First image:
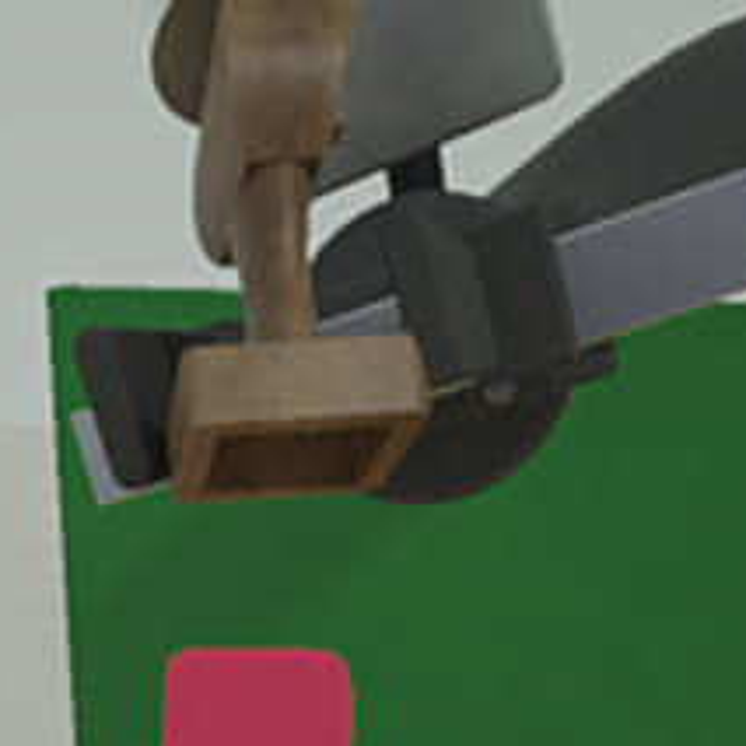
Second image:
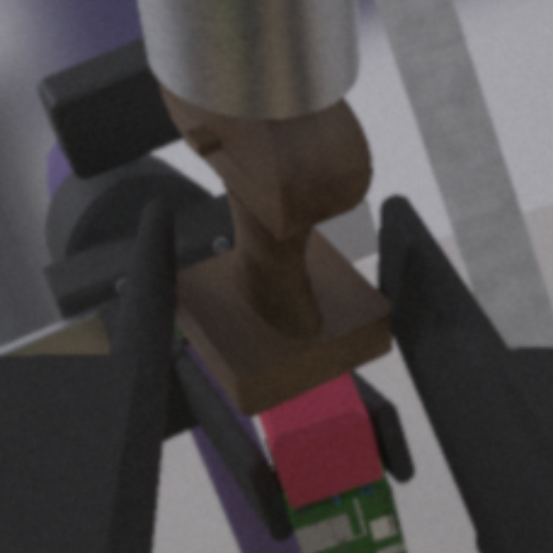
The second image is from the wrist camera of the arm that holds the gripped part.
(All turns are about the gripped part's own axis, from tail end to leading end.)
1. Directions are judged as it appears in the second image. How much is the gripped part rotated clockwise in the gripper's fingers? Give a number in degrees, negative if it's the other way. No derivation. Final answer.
-26
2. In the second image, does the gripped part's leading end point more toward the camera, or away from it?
Away
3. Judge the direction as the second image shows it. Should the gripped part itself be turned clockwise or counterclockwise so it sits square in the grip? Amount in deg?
Clockwise, 26 degrees
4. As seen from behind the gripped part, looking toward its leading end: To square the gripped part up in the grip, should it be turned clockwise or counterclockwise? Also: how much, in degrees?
Clockwise, 26 degrees
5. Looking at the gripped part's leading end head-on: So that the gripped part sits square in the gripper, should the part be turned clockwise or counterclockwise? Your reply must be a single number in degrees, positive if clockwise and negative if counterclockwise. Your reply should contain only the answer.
-26
